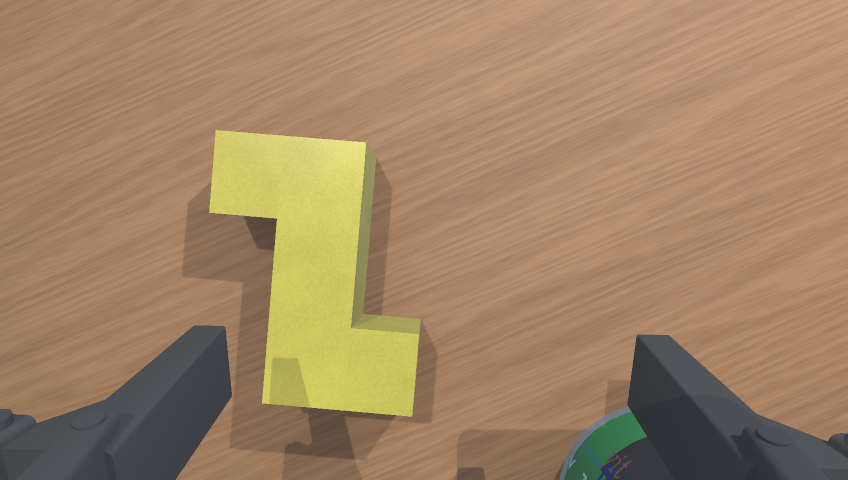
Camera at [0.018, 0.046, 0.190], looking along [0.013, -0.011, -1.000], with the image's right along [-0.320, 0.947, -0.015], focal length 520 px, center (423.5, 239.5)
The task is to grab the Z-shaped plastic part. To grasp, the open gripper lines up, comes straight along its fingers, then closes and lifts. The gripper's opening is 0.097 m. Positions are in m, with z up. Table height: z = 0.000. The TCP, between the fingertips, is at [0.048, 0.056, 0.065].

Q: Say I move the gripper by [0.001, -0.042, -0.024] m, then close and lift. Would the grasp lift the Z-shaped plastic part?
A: No
